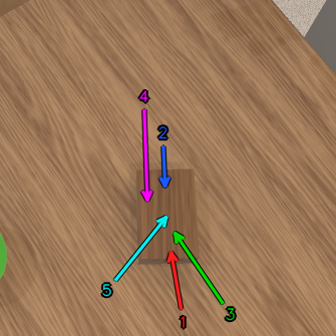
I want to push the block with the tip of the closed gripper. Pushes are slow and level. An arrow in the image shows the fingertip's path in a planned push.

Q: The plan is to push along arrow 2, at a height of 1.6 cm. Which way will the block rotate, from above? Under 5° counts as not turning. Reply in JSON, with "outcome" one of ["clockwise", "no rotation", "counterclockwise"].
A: {"outcome": "no rotation"}
